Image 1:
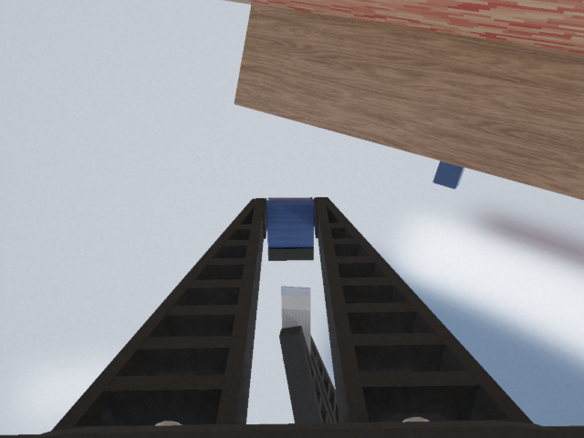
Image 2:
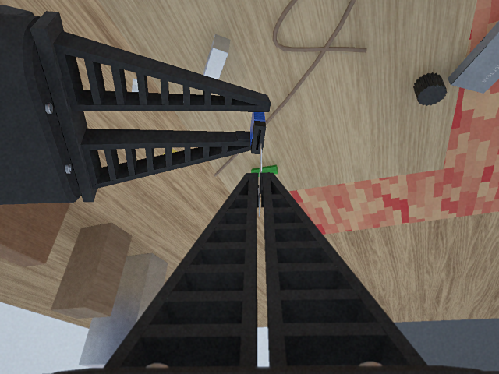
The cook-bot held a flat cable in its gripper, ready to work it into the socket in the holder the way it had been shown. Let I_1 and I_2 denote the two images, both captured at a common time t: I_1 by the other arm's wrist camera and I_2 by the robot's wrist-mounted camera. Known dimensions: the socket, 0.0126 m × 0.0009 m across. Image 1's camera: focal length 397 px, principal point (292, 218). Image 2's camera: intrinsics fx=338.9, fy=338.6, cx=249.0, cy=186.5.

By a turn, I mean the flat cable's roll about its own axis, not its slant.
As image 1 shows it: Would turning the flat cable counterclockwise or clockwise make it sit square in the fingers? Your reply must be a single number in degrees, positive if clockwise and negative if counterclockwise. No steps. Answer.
0
